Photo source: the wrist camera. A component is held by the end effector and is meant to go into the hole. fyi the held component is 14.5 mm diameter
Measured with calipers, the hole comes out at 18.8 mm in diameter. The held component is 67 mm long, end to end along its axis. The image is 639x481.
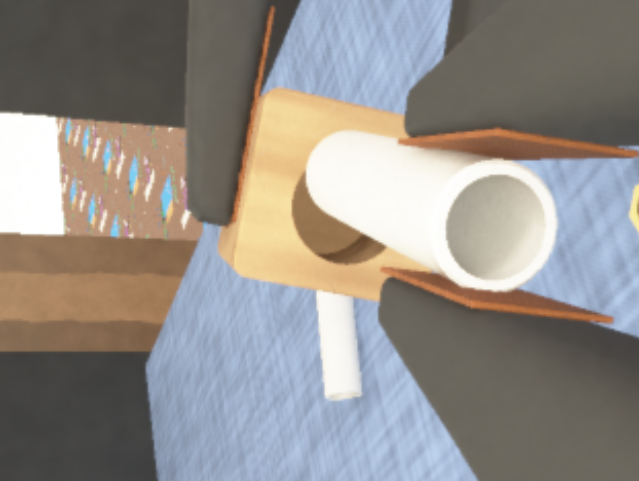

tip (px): [349, 175]
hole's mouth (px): [348, 207]
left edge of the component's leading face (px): [306, 175]
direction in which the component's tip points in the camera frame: [-0.26, -0.17, 0.95]
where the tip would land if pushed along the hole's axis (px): [348, 174]
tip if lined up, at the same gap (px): [349, 208]

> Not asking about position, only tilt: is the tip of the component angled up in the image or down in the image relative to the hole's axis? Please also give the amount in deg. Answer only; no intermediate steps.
5° up

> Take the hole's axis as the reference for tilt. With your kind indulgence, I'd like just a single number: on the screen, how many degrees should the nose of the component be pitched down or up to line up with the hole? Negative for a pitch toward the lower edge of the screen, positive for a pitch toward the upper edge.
-5°

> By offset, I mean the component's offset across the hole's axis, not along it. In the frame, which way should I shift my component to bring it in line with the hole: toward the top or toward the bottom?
bottom

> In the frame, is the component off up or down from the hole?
up
